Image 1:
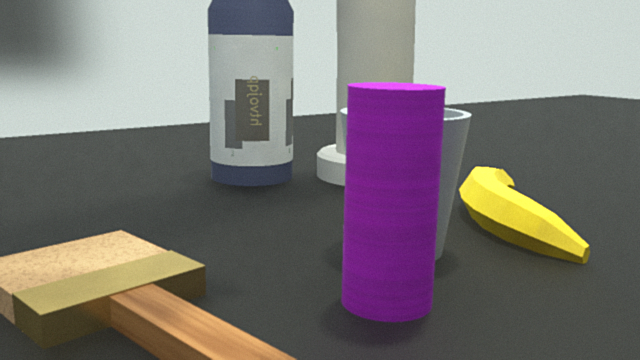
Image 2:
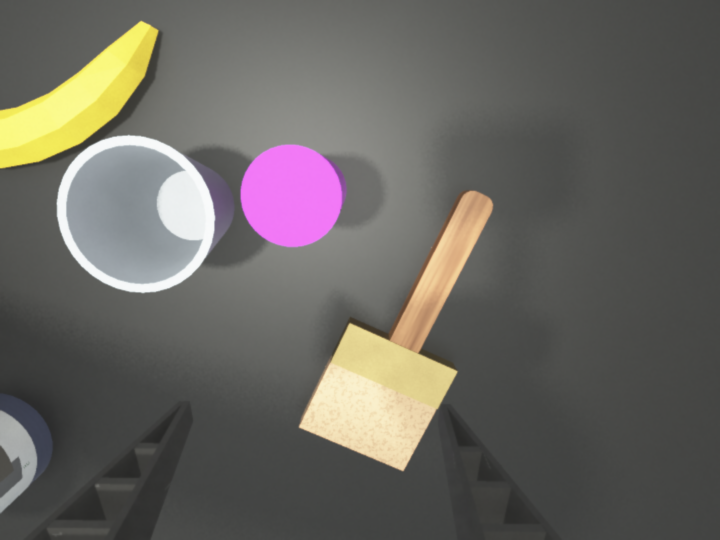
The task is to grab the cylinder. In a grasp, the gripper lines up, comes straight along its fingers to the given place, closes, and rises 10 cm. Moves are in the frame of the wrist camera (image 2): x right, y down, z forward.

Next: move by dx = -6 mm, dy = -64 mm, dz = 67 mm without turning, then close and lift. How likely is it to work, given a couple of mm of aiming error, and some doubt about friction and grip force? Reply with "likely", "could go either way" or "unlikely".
likely

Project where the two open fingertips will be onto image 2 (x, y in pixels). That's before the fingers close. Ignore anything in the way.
[234, 205] and [397, 208]

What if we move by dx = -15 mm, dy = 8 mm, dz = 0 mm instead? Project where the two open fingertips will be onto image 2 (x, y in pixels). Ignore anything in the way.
[135, 440] and [383, 443]

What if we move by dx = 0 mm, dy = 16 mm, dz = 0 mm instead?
[191, 472] and [438, 475]
